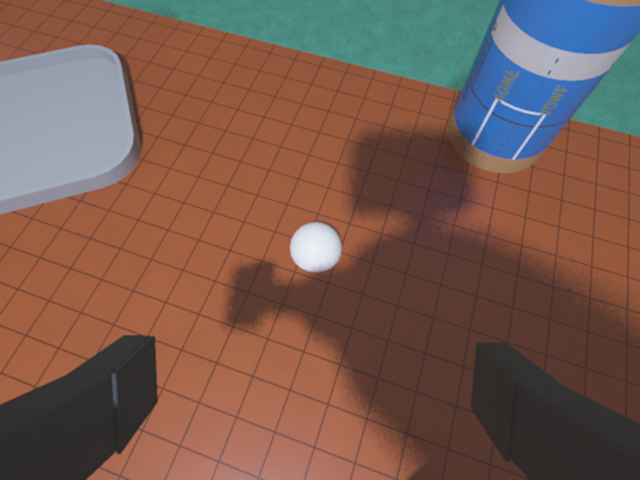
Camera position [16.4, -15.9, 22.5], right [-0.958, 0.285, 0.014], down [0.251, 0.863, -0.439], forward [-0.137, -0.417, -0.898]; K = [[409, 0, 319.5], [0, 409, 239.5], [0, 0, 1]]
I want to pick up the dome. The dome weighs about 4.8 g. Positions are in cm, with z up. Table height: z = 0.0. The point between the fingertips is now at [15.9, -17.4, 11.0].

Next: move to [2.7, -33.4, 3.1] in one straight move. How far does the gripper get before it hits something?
About 16.5 cm

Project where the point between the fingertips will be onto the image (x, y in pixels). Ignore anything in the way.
[439, 84]

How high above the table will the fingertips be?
3.1 cm

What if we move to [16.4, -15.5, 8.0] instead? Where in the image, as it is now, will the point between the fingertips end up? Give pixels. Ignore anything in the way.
[317, 452]

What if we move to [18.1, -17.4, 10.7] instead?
[237, 398]

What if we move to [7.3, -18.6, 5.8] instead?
[501, 302]

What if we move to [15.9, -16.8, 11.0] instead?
[321, 394]
